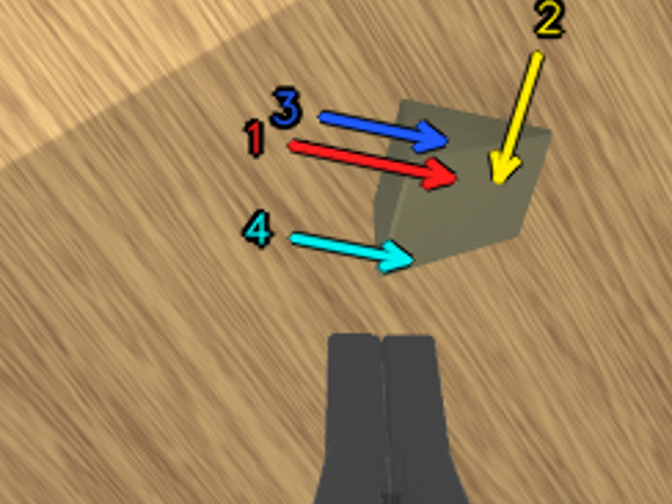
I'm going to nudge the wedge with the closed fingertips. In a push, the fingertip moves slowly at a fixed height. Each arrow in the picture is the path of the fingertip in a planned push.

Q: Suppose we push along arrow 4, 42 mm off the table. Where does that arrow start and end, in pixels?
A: From [294, 238] to [407, 260]

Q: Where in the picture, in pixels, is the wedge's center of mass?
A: [443, 184]

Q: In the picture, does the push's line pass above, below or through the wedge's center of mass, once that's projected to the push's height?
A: Below it

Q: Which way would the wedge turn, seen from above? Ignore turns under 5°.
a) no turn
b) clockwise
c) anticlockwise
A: c
